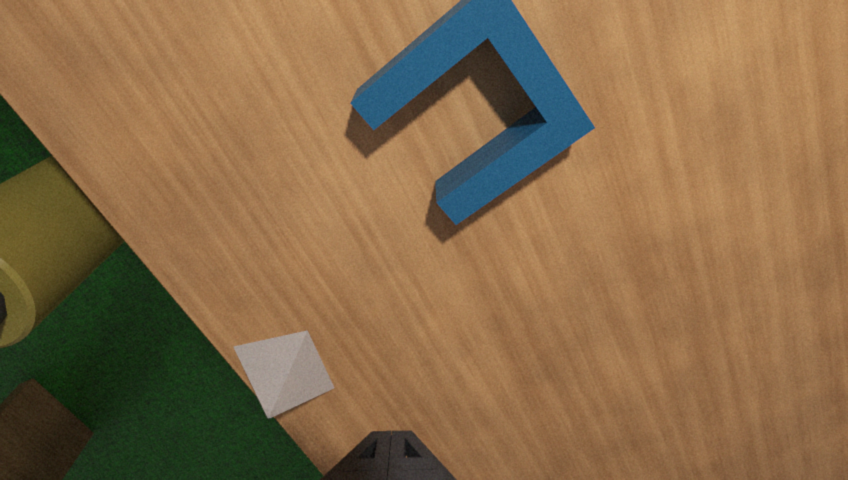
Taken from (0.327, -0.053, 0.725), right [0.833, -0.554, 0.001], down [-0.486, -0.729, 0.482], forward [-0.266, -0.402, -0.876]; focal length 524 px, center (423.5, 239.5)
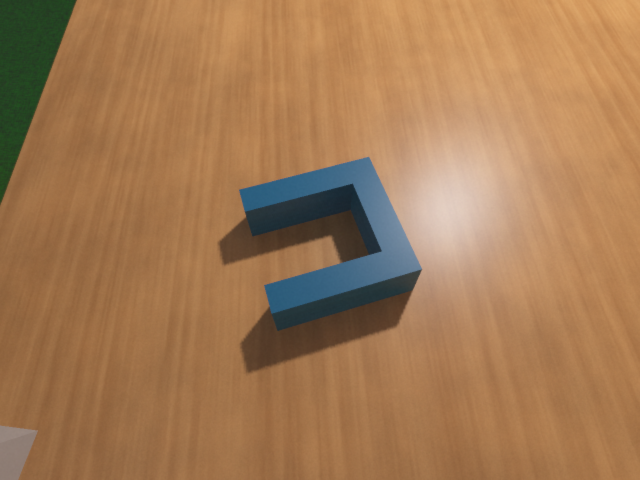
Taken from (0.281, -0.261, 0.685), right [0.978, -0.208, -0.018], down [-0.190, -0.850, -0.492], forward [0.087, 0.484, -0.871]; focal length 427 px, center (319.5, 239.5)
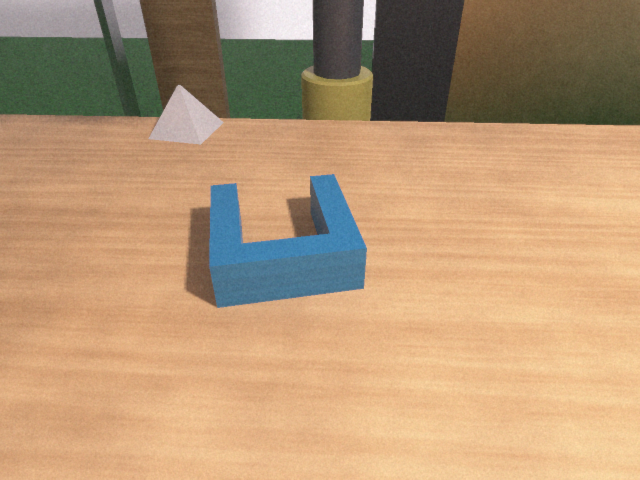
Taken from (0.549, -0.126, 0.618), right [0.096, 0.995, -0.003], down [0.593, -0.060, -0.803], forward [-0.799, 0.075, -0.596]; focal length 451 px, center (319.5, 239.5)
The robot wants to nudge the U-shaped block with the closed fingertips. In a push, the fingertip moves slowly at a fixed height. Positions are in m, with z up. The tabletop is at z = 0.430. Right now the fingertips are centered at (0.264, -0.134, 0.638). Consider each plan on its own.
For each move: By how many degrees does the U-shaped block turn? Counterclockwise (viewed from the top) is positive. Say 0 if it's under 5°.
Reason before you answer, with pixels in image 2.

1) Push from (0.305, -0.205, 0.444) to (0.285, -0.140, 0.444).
Center of mass: (337, 236)
Path: (349, 358) to (292, 264)
Looking along the push, its line passes 0.034 m left of the center of mass.
Pushing on the left turns it clockwise.
Answer: -33

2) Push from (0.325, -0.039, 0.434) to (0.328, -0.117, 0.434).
Center of mass: (337, 236)
Path: (321, 144) to (350, 228)
Looking along the push, its line passes 0.012 m left of the center of mass.
Pushing on the left turns it clockwise.
Answer: -27

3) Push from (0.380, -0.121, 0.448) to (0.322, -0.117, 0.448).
Center of mass: (337, 236)
Path: (428, 208) to (342, 219)
Looking along the push, its line passes 0.011 m right of the center of mass.
Pushing on the right turns it counterclockwise.
Answer: 19

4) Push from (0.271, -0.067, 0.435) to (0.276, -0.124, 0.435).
Center of mass: (337, 236)
Path: (257, 185) to (276, 252)
Looking along the push, its line passes 0.040 m right of the center of mass.
Pushing on the right turns it counterclockwise.
Answer: 33

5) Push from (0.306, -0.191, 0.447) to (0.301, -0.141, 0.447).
Center of mass: (337, 236)
Path: (345, 332) to (319, 258)
Looking along the push, its line passes 0.016 m left of the center of mass.
Pushing on the left turns it clockwise.
Answer: -23
